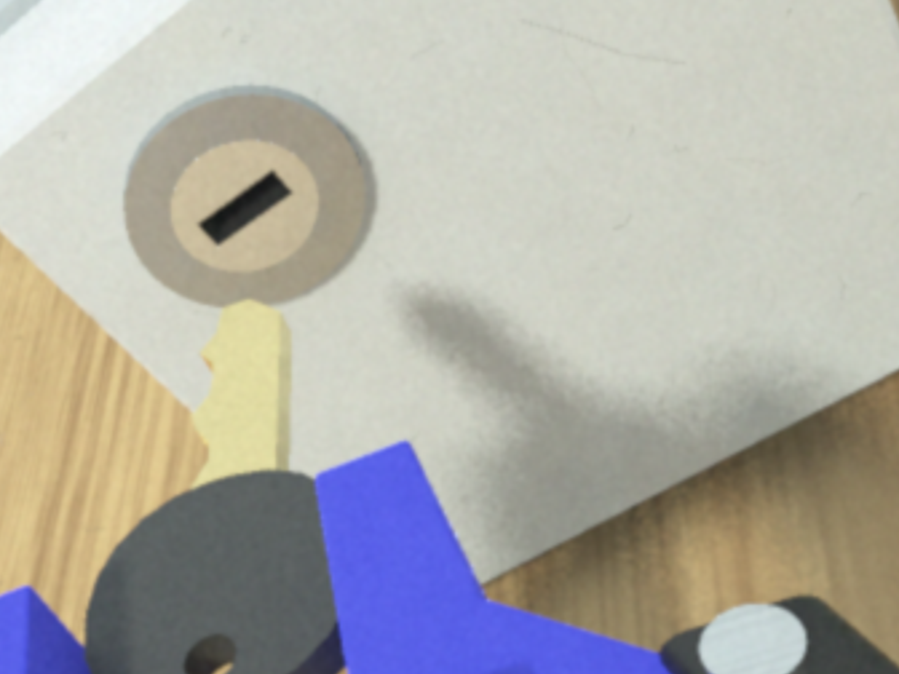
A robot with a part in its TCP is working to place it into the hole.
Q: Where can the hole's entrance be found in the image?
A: (244, 208)
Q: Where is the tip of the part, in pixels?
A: (241, 314)
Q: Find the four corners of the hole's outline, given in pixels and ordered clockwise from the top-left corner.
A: (196, 224), (272, 168), (293, 192), (217, 246)
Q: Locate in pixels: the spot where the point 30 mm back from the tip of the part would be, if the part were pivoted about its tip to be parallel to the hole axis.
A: (273, 564)
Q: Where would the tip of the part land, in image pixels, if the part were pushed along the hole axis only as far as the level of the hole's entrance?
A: (225, 190)
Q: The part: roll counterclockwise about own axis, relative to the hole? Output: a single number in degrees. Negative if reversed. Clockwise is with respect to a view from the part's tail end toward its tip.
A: -12
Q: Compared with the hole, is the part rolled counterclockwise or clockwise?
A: Clockwise
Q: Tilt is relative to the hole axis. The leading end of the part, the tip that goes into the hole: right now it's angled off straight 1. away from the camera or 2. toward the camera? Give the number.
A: 2
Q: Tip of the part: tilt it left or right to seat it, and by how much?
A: Left by 7°
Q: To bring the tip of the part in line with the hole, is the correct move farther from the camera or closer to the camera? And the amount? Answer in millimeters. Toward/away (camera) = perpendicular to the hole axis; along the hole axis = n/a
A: Farther, 2.3 mm
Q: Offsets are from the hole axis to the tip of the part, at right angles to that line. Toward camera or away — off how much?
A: 2.3 mm toward the camera.
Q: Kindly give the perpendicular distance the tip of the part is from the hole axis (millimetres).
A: 2.8 mm
